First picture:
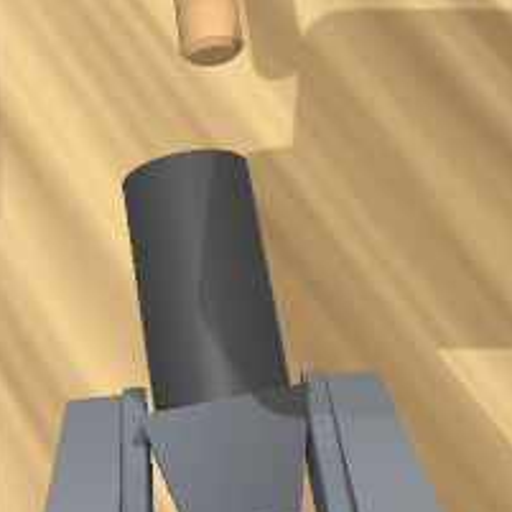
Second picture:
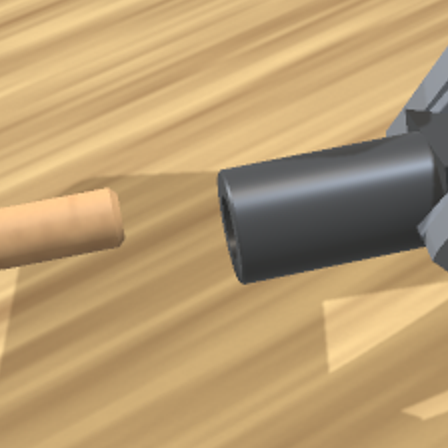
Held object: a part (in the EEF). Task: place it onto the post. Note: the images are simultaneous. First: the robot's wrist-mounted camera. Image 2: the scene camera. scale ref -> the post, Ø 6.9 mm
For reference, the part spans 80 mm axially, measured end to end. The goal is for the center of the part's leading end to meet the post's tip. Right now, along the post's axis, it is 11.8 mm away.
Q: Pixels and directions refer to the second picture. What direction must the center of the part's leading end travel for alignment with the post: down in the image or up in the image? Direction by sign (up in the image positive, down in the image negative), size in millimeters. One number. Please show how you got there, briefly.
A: Leading end at [229, 227], post at [121, 216]
Gap along the axis ≈ 11.8 mm
Pushed straight on, it lands at [126, 247]
Its miss has a component of 31.8 px down in the image
Scale that way ≈ 8.83 px/mm
Offset = 31.8 / 8.83 = 3.6 mm
Answer: 3.6
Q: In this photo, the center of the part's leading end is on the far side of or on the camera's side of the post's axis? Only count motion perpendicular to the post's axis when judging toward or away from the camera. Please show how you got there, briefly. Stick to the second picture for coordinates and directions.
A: The second picture: leading end at [229, 227], post at [121, 216]
The first picture: leading end at [184, 172], post at [212, 56]
Let g be the gap along the axis, d the offset away from the second picture's camera, and s the offset downward in the second picture
s ≈ 3.6 mm
In the second picture it looks 11.8 mm out along the axis: 1.0 g = 11.8
In the first picture it looks -4.5 mm across the axis (right is positive): 0.85 d - 0.52 s = -4.5
Solving: g = 11.8 mm, d = -3.1 mm
Answer: camera's side
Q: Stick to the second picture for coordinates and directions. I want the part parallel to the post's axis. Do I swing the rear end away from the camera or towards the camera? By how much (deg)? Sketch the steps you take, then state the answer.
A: If it were straight, the part would be seen about 93° from end-on
It's seen about 96° from end-on
Its rear end leans 96 - 93 = 3° away from the camera, so its leading end points towards the camera
Answer: towards, 3 degrees
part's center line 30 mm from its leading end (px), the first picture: [237, 484]
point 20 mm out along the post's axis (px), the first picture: [237, 239]
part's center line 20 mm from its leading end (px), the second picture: [399, 193]
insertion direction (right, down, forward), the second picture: [-0.98, 0.18, -0.10]
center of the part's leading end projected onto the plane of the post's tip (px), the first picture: [172, 67]
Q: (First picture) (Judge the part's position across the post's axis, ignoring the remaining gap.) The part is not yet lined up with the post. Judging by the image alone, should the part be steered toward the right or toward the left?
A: Toward the right
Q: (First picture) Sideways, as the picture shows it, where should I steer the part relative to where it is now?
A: Further right
